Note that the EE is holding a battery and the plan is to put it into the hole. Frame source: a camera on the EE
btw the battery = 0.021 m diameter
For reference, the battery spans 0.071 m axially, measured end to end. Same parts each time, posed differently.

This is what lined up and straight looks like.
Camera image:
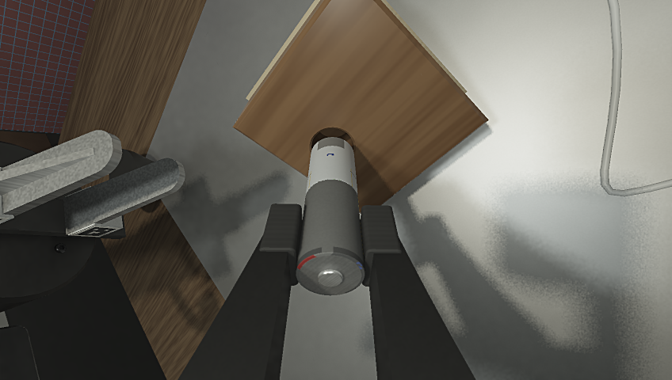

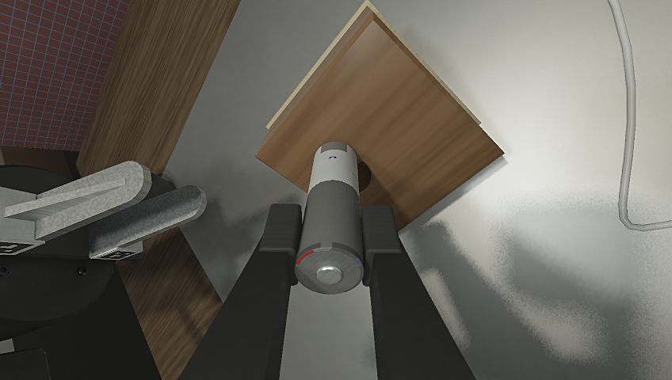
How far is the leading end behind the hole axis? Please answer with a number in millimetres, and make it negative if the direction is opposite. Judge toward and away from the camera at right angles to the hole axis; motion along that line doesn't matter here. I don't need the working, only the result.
-11.3
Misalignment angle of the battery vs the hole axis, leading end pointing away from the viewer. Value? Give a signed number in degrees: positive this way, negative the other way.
0
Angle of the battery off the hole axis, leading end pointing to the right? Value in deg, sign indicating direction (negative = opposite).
0
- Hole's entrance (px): (350, 178)
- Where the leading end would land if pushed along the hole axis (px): (335, 158)
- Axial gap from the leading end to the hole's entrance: 2.0 mm

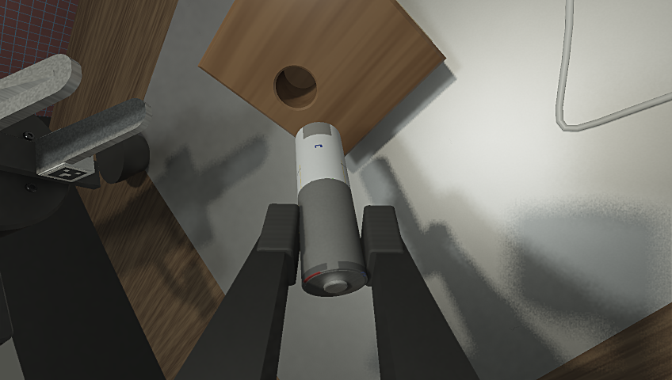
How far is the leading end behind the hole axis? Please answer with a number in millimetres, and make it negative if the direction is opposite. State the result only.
9.9
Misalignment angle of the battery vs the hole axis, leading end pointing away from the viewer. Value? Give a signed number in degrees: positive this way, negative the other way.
-10
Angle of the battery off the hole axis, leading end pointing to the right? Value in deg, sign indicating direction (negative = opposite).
-9
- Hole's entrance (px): (296, 89)
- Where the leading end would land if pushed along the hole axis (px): (320, 113)
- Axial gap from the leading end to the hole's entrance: 30.8 mm
